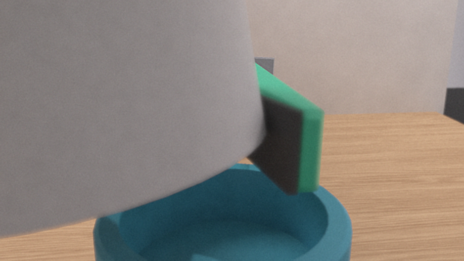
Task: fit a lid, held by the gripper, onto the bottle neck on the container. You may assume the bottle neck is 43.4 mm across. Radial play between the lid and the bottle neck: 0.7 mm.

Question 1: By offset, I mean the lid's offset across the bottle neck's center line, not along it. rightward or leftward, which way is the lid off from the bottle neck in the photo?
leftward
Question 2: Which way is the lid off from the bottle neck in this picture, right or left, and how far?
Left, 19.3 mm
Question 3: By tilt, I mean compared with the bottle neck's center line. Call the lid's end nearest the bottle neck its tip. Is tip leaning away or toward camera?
toward
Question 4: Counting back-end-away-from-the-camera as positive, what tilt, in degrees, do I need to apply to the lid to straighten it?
-7 degrees
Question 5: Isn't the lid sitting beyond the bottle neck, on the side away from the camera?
No
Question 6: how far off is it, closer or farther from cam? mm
closer, 7.2 mm
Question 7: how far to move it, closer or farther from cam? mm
farther, 7.2 mm
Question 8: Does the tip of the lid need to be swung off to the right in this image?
No.
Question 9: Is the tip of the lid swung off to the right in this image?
Yes.
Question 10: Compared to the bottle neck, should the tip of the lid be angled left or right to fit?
Left.
